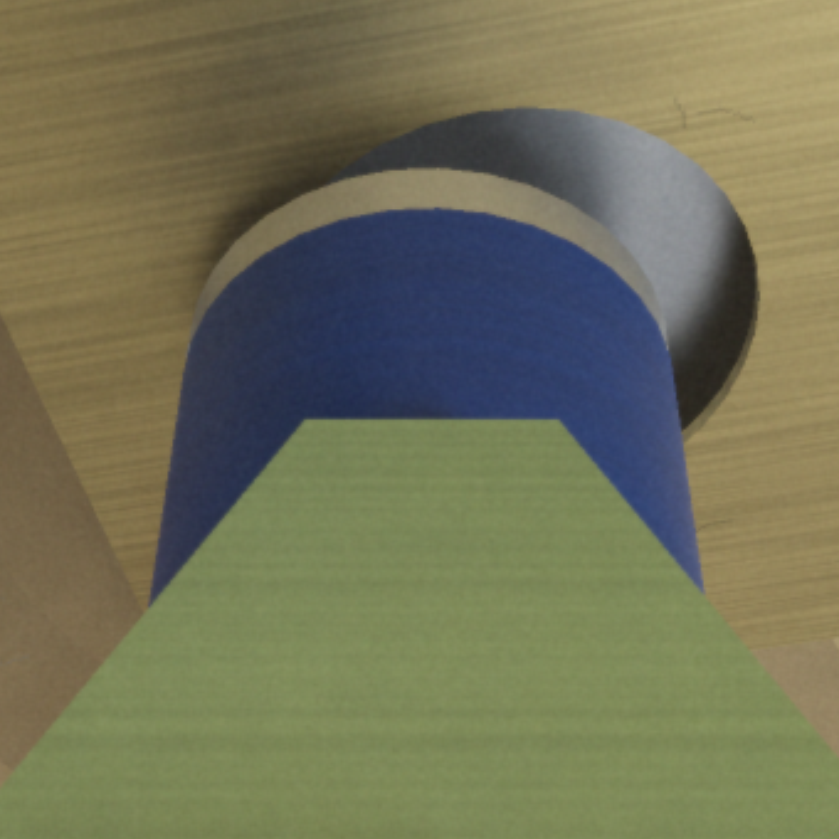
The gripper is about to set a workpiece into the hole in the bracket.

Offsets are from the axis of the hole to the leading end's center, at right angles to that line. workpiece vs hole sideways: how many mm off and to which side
8.3 mm, left
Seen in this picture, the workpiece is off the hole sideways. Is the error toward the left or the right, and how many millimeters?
Toward the left, 8.3 mm
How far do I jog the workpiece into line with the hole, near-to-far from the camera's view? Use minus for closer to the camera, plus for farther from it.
+1.2 mm
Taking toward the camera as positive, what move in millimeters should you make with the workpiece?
-1.2 mm
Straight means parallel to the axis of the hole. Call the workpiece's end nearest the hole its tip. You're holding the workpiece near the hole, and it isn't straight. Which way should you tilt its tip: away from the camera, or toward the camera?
away
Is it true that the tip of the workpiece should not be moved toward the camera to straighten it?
Yes
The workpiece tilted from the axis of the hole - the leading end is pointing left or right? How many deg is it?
Right, 4°
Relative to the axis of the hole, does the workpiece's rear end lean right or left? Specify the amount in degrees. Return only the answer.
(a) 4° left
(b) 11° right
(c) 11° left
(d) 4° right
a
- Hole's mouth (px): [507, 338]
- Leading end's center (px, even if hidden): [428, 359]
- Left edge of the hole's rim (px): [260, 371]
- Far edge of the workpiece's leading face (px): [451, 504]
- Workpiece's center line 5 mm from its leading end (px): [428, 393]
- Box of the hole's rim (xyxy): [257, 108, 757, 515]
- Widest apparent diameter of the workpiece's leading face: 432 px
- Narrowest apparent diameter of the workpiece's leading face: 329 px
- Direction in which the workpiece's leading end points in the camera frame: [0.00, -0.80, 0.60]
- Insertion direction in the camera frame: [-0.06, -0.77, 0.64]
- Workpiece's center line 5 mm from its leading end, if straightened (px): [431, 391]
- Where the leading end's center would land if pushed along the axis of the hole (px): [426, 339]
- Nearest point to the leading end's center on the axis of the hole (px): [510, 357]
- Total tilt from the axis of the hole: 4°
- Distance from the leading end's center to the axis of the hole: 8.4 mm
